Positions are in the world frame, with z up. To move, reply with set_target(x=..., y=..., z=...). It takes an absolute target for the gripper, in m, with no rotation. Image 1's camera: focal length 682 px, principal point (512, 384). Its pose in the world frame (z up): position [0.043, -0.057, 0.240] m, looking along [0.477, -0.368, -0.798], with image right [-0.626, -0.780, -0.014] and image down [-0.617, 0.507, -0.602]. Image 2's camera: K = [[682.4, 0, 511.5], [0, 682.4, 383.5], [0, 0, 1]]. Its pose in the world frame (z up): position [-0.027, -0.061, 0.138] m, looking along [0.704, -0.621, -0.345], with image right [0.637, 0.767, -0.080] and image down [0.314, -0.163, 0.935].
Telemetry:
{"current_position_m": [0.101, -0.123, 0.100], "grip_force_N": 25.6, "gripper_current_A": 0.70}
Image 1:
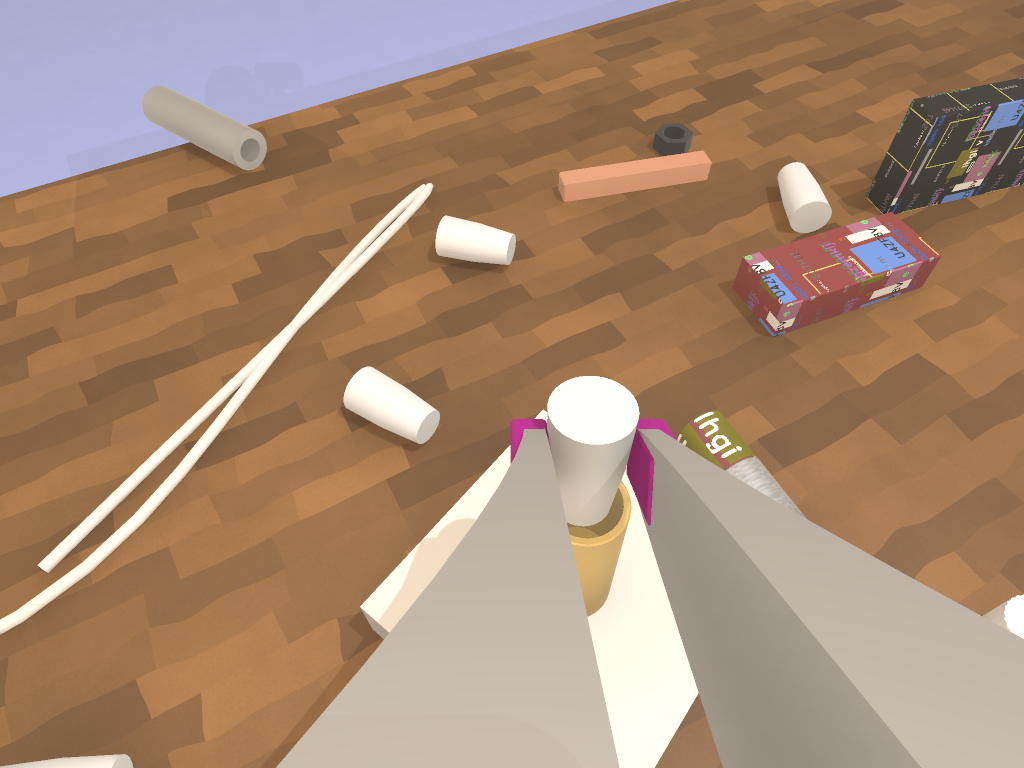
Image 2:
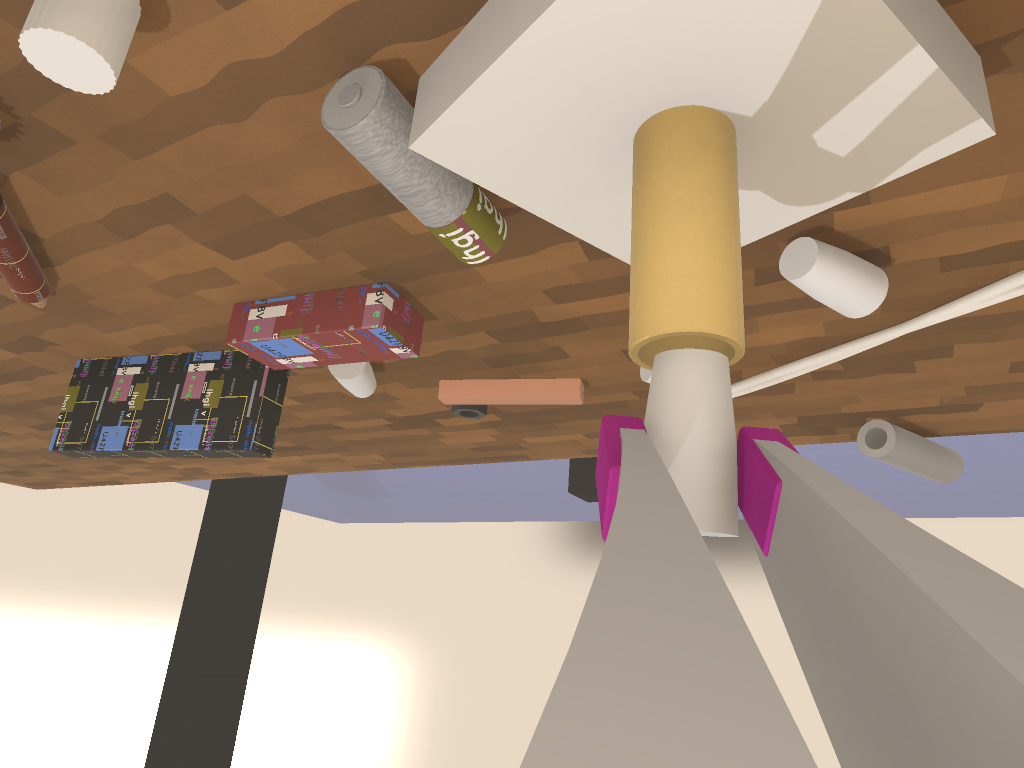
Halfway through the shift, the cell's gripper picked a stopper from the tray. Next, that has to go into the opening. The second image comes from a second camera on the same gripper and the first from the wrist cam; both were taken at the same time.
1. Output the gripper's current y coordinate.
-0.123 m
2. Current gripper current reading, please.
0.70 A
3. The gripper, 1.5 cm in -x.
set_target(x=0.086, y=-0.123, z=0.100)
